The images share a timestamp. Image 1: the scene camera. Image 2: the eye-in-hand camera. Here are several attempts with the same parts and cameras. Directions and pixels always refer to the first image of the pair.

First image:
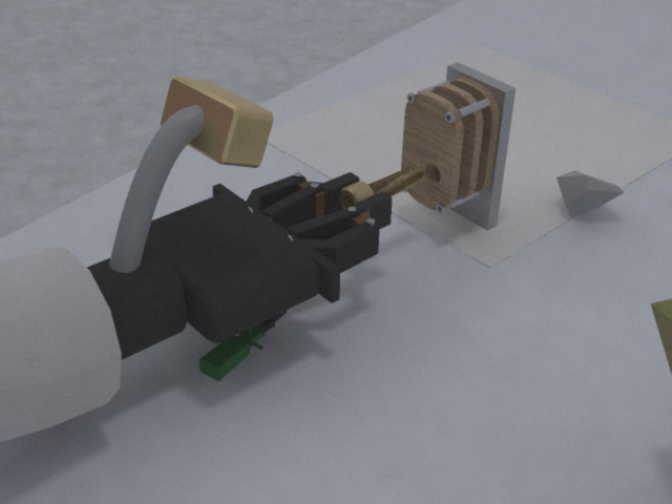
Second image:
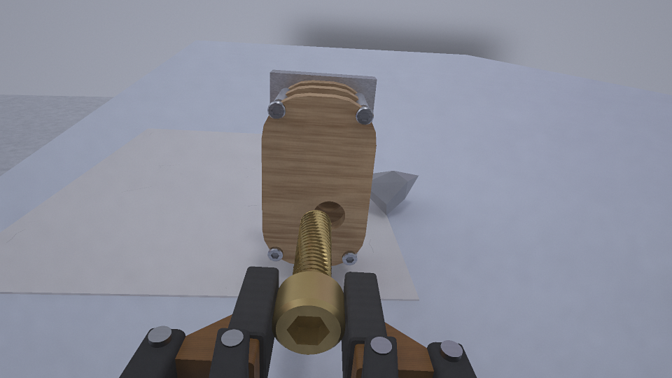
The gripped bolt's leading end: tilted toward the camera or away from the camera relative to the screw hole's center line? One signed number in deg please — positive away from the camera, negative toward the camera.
0.0
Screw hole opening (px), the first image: (432, 173)
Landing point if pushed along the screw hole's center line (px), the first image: (426, 170)

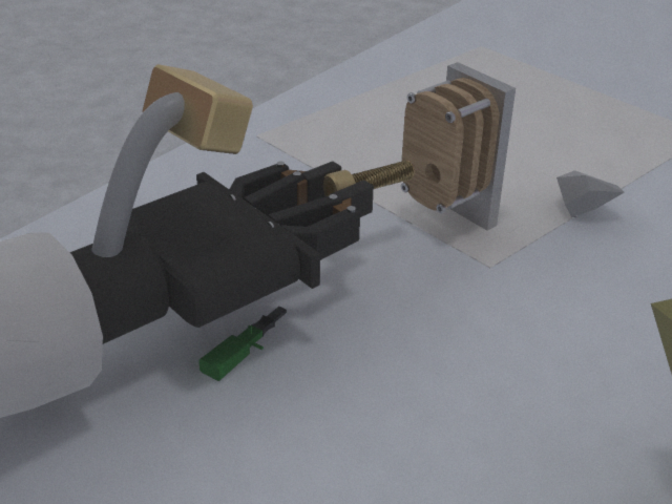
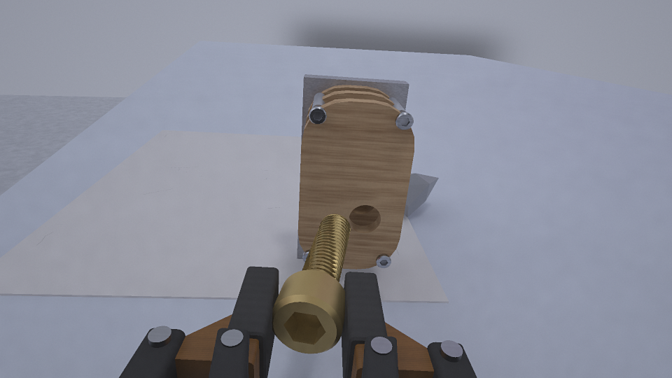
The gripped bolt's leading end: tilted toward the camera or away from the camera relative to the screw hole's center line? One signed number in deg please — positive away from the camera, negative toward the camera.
-6.0
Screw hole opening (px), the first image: (432, 173)
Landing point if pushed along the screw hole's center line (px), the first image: (418, 165)

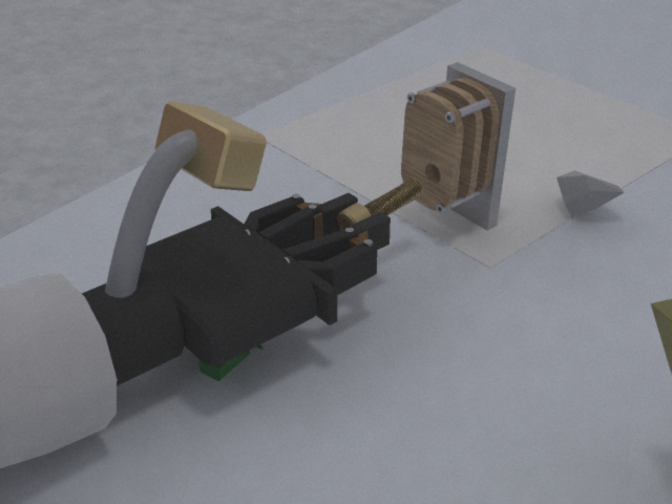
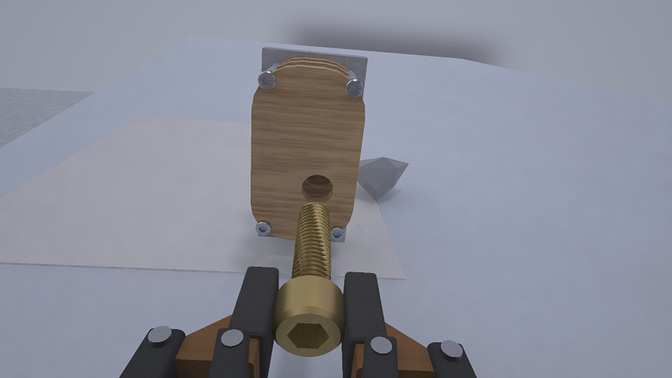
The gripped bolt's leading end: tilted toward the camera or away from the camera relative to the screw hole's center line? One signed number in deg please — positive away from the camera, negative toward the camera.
-3.6
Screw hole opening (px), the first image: (432, 173)
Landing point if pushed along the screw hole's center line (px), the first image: (431, 180)

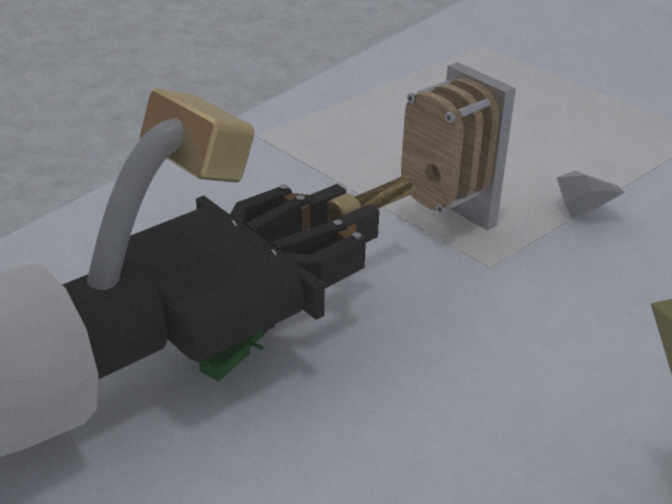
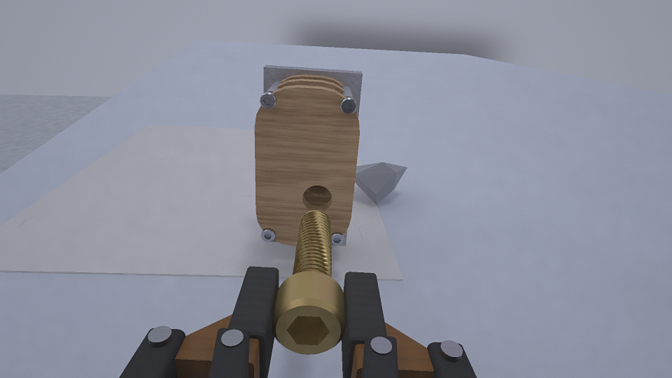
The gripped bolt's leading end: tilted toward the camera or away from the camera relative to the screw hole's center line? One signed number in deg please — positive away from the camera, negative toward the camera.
0.0
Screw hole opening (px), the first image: (432, 173)
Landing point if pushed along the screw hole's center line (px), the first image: (432, 173)

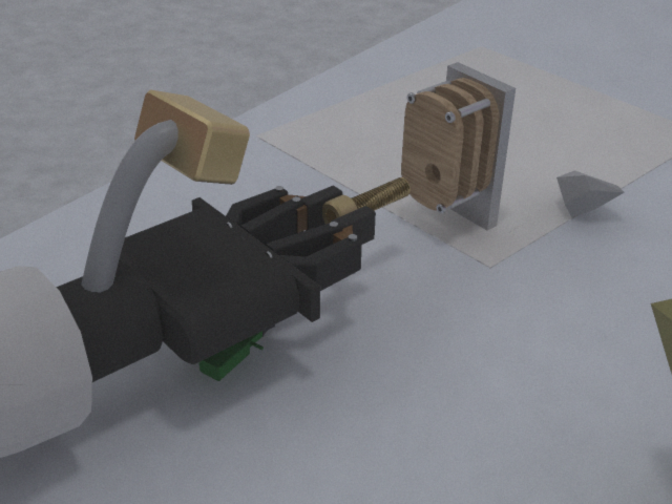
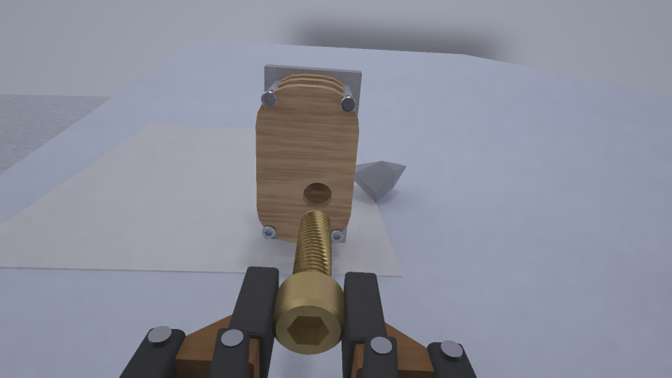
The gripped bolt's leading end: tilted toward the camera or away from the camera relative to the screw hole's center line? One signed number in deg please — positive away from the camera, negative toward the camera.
0.0
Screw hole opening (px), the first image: (432, 173)
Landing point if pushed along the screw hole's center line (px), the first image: (432, 173)
